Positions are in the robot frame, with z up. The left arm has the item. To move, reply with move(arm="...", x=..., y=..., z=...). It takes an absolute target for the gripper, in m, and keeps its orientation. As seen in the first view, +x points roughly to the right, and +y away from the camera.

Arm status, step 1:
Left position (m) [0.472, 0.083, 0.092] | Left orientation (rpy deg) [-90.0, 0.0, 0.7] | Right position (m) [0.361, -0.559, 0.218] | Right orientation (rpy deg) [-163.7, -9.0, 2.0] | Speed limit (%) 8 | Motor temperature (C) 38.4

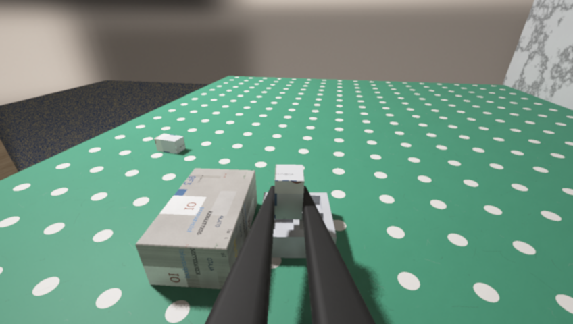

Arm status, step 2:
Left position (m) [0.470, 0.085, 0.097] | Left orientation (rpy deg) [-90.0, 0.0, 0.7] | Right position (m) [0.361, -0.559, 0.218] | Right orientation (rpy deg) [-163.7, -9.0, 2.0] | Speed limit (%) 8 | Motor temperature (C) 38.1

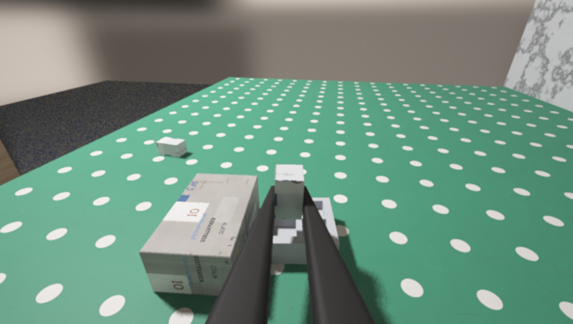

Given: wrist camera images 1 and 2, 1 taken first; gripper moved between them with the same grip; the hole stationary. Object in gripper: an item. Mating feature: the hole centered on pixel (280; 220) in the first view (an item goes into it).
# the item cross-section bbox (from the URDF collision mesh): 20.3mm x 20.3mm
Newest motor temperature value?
38.1 C
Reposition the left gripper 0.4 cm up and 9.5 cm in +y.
move(arm="left", x=0.470, y=0.180, z=0.101)
